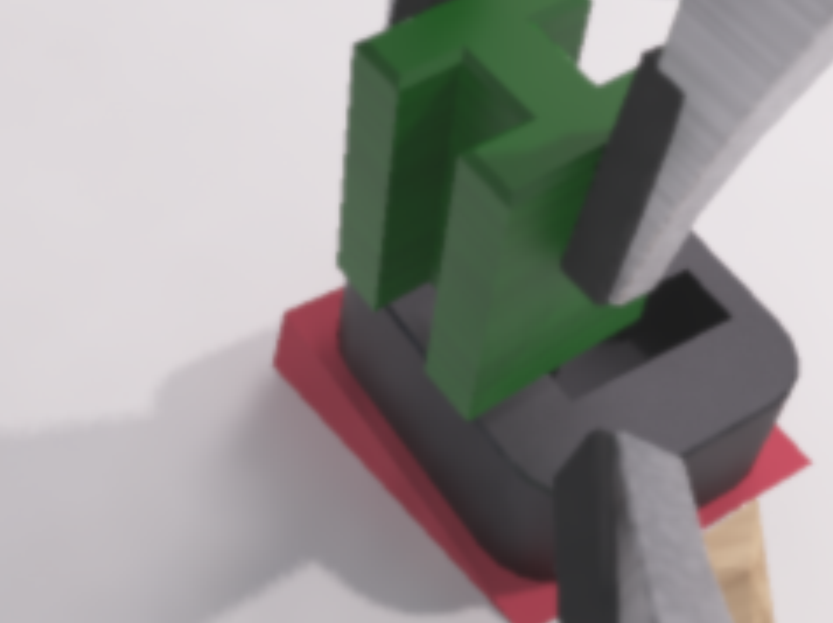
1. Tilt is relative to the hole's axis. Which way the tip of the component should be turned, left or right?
It should be turned to the left.

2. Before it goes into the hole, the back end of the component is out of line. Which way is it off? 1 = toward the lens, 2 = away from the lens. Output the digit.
1

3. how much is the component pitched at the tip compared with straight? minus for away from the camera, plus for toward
-3°

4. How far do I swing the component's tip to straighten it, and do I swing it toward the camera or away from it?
3°, toward the camera

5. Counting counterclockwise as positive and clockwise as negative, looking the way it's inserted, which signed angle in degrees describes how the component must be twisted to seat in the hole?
-3°

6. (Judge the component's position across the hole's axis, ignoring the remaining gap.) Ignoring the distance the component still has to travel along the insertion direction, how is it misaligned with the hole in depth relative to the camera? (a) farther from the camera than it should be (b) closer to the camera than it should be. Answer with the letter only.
b

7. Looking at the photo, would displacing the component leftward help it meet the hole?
No

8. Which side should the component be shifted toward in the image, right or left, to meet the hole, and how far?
Right, 13.2 mm

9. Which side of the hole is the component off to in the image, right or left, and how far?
Left, 13.2 mm
